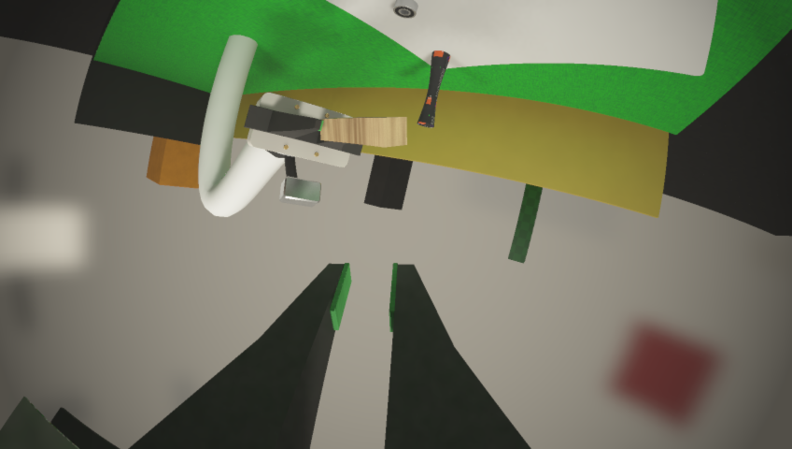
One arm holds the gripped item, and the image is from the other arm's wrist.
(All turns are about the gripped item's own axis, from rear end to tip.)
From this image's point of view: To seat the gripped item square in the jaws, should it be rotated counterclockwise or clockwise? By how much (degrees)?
Clockwise, 21°

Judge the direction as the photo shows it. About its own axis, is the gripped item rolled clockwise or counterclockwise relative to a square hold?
Counterclockwise

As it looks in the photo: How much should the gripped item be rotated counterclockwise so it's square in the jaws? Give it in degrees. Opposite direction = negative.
-21

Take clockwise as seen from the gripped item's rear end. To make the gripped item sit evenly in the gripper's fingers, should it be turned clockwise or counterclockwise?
Counterclockwise
